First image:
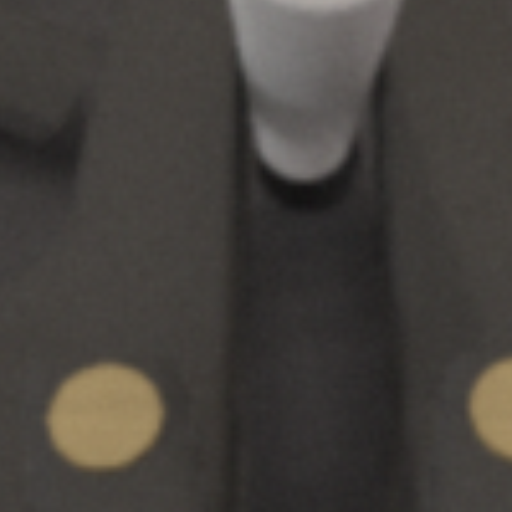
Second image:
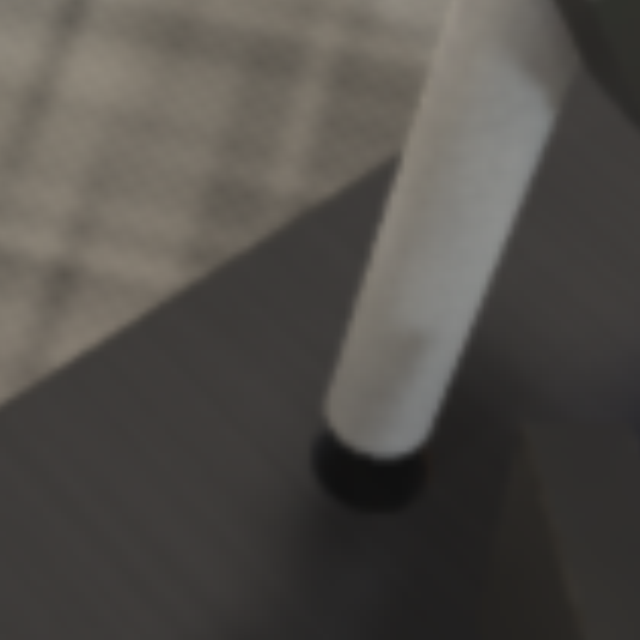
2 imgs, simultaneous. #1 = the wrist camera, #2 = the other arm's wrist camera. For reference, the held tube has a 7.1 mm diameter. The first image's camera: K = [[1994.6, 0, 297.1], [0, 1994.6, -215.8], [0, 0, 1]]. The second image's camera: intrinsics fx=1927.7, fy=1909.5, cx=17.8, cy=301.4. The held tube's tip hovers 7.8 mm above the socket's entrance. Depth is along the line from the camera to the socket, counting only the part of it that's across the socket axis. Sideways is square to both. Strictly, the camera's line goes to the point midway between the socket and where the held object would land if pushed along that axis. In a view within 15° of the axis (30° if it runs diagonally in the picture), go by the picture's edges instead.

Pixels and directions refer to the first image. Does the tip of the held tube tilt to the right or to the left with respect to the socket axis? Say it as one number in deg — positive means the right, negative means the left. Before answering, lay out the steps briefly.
Tip at (303, 131)
50 mm back along its center line: (310, 51)
If it were straight, that would be at (298, 2)
The difference has a component of 11.7 px to the right
At about 19.05 px/mm, that's 11.7 / 19.05 = 0.6 mm
Its rear end leans asin(0.6 / 50) = 1° that way, so its tip points to the left
Final answer: -1
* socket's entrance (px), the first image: (308, 158)
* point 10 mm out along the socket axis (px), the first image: (307, 142)
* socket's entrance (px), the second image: (371, 461)
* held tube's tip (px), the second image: (378, 412)
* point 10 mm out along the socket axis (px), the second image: (394, 386)
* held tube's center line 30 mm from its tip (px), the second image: (485, 114)
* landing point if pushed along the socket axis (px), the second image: (360, 469)
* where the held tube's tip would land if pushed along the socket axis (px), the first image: (304, 145)
